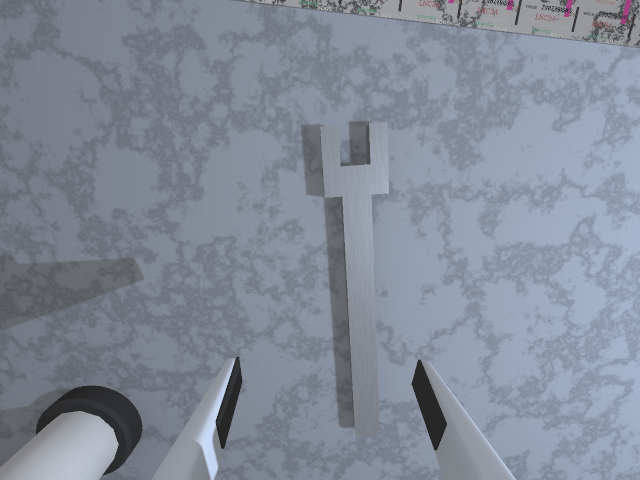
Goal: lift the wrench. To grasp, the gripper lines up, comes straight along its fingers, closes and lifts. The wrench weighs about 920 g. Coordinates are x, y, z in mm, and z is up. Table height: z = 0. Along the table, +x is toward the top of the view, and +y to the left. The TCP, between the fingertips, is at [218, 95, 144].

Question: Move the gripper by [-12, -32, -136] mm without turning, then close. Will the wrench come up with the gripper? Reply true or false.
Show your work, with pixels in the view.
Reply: Open fingertips: [317, 281] and [395, 283]
Their height above the table: 8 mm
Way in: clear.
The fingers overlap it by 9 mm from their tips.
Width at the pads: 25 mm
Once gripped, the pads press on it about 5° from head-on.
Weight: about 920 g
Center of mass: [359, 280]
The pads can hold that.
Answer: true
